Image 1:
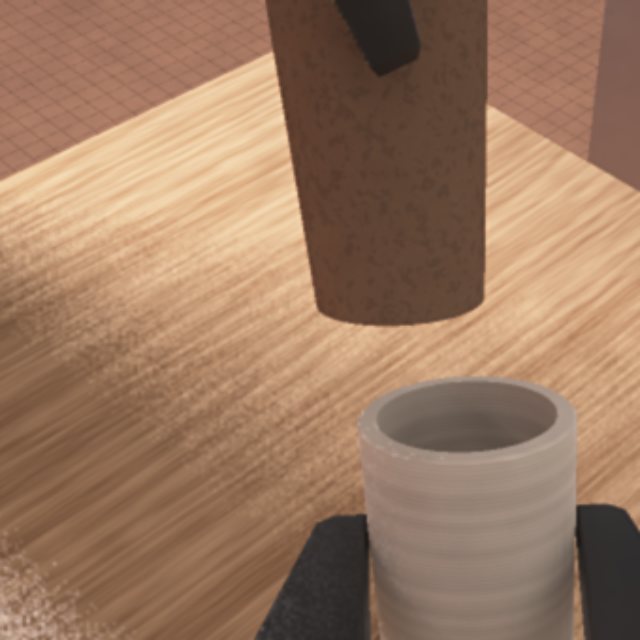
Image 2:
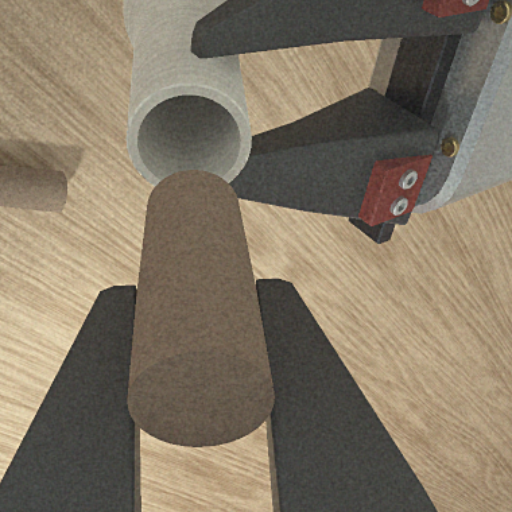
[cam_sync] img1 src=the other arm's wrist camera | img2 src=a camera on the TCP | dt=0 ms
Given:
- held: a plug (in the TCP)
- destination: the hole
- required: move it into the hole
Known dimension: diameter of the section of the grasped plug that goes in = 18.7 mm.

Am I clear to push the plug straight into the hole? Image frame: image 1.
No. Shift the plug 6 mm to the right and 1 mm further from the camera. Then slide it straight in.
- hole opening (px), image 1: (467, 414)
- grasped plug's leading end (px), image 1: (401, 299)
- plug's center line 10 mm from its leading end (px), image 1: (392, 194)
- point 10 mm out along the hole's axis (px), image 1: (462, 322)
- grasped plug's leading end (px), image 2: (193, 210)
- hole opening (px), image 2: (189, 143)
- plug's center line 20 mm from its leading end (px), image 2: (196, 281)
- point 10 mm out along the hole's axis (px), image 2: (190, 172)
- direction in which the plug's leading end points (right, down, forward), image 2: [-0.06, -0.69, 0.72]
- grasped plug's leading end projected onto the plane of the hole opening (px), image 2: (191, 171)
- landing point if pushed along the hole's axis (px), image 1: (410, 420)
